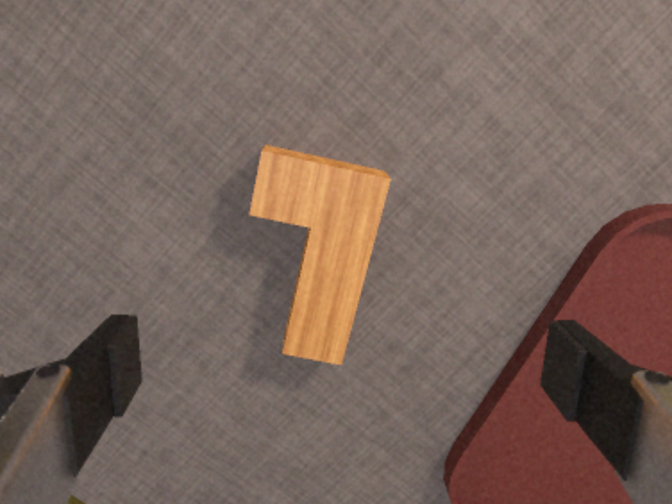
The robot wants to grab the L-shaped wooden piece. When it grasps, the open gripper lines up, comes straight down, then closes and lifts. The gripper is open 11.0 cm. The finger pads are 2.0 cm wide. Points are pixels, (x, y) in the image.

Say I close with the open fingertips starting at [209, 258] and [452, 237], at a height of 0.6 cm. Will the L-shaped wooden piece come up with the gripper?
Yes
